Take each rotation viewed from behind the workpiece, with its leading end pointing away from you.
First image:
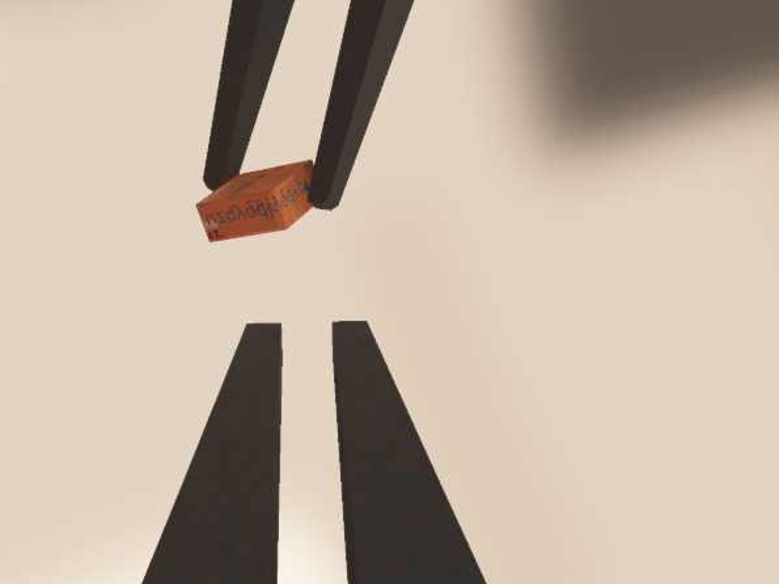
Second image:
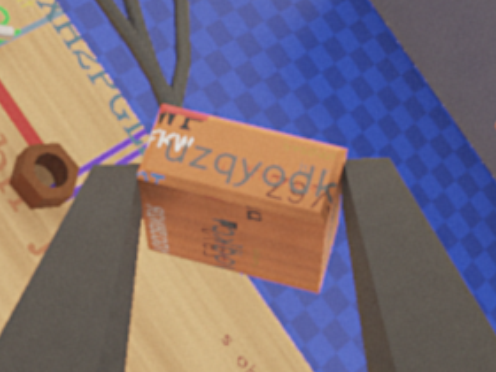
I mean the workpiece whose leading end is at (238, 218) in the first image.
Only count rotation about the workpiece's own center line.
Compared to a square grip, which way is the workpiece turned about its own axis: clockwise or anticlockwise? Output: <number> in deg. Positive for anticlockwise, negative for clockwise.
-17

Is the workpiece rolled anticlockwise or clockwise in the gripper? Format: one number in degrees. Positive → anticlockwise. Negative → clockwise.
-17
